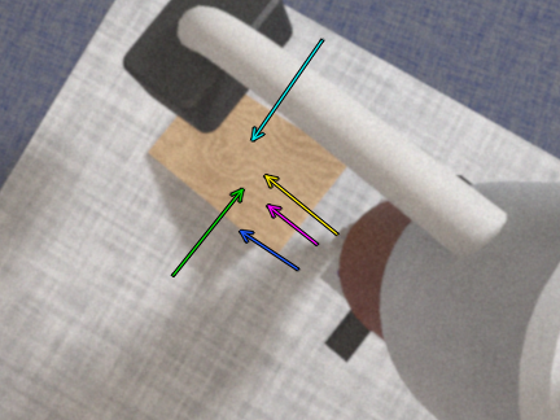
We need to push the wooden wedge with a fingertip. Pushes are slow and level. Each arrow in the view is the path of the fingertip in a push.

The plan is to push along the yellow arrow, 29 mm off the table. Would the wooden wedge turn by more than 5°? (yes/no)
no
